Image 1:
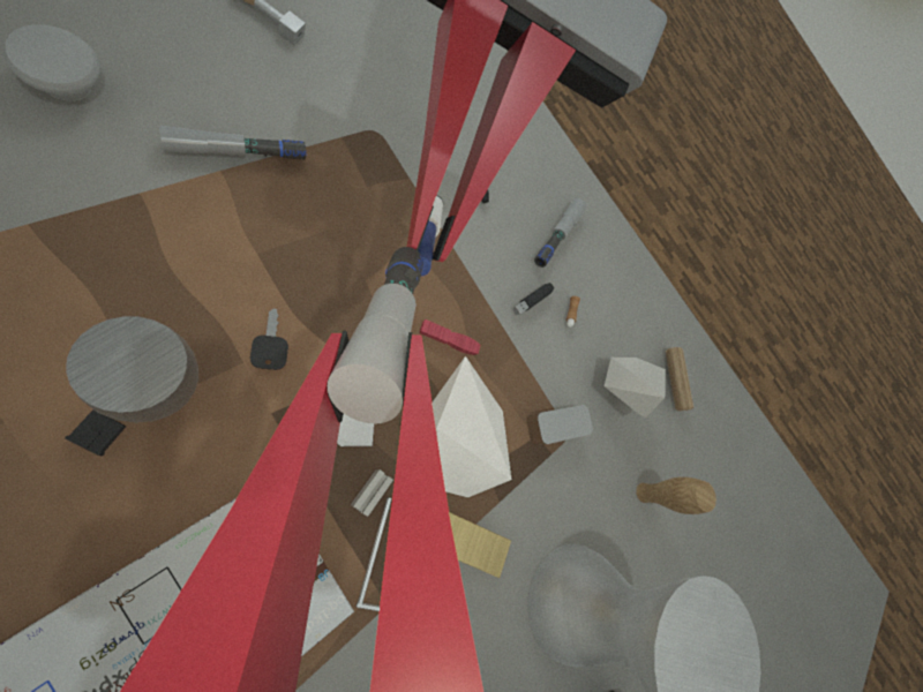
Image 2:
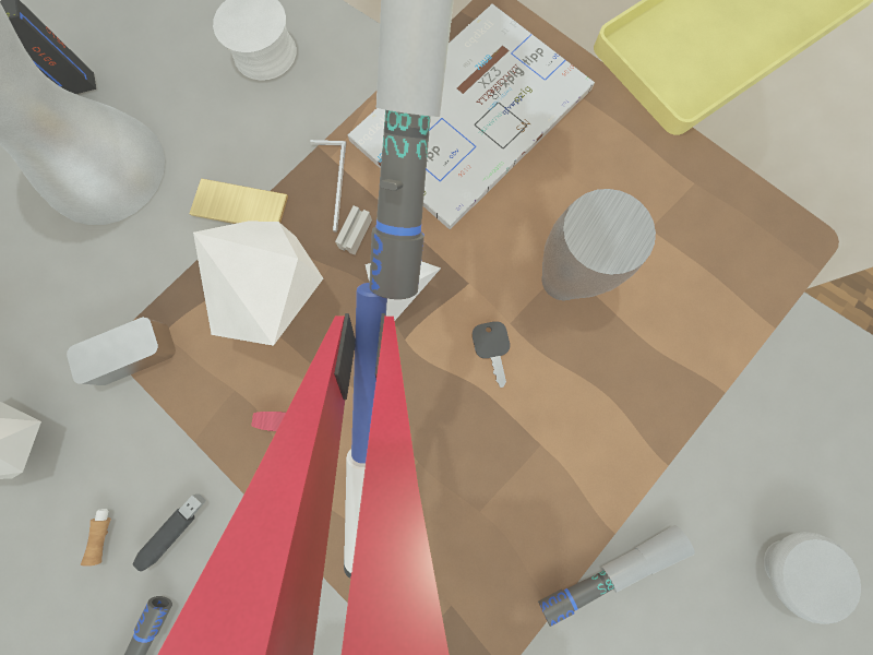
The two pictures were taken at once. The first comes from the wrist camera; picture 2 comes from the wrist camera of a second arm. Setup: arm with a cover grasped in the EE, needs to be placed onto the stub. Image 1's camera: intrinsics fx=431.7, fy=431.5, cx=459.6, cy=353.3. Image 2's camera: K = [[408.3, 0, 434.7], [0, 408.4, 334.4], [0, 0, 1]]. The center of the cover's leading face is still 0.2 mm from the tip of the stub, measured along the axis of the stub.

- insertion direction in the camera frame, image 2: [-0.13, 0.86, 0.50]
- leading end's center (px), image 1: x=407, y=262
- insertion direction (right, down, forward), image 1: [-0.01, -0.50, 0.87]
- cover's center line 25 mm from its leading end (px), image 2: x=401, y=196
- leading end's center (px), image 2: x=393, y=289
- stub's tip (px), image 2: x=372, y=287
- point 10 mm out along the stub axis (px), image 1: x=418, y=275
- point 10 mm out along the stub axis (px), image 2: x=374, y=253
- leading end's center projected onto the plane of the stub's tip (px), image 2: x=393, y=289
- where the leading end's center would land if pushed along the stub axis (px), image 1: x=407, y=262
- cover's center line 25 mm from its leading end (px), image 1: x=400, y=284
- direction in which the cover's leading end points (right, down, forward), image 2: [-0.13, 0.86, 0.50]
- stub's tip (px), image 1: x=420, y=267
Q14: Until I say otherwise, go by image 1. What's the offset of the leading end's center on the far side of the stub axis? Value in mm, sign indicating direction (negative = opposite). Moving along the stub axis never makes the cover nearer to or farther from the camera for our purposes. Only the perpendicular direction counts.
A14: -0.4
